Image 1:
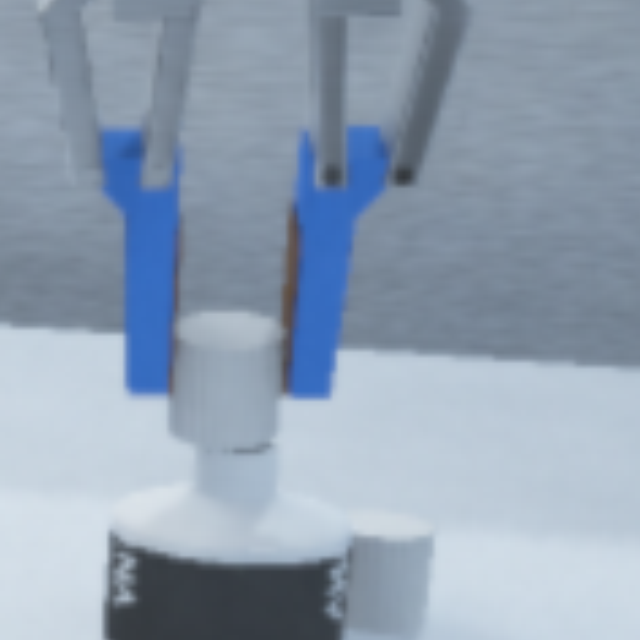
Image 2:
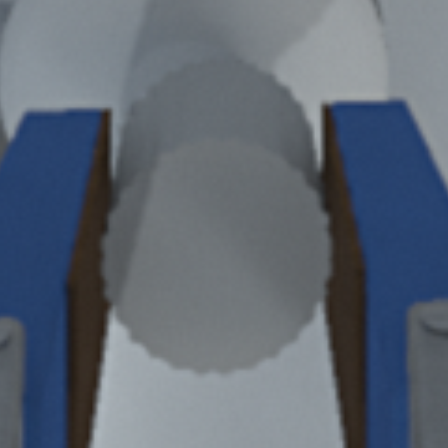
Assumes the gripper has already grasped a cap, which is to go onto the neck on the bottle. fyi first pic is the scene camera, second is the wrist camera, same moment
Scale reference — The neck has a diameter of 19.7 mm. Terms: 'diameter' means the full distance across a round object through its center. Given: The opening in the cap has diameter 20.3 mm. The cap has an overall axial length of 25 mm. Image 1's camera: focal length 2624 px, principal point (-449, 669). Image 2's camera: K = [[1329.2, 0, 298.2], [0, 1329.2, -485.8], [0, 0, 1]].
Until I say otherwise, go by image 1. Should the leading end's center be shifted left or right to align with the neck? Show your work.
Leading end at (222, 429), neck at (238, 443)
Gap along the axis ≈ 3.6 mm
Pushed straight on, it lands at (221, 444)
Its miss has a component of 17.0 px left
Scale that way ≈ 4.34 px/mm
Offset = 17.0 / 4.34 = 3.9 mm
=> right
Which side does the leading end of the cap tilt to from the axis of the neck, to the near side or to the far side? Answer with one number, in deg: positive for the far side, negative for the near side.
9
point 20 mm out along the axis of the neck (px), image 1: (245, 360)
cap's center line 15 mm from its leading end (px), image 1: (226, 369)
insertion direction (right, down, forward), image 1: [0.00, 0.95, 0.32]
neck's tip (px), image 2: (187, 153)
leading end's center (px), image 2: (217, 159)
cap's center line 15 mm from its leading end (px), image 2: (217, 214)
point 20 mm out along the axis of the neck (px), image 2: (178, 254)
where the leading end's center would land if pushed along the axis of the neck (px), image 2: (217, 142)
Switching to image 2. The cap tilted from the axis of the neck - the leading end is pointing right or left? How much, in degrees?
left, 1 degree
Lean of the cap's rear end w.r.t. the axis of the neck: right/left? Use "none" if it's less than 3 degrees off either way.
none
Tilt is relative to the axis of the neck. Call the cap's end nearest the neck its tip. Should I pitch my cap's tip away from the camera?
No.
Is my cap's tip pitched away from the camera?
Yes.
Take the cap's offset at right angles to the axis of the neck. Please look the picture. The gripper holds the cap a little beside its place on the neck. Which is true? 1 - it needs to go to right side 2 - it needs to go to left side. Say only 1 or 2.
2
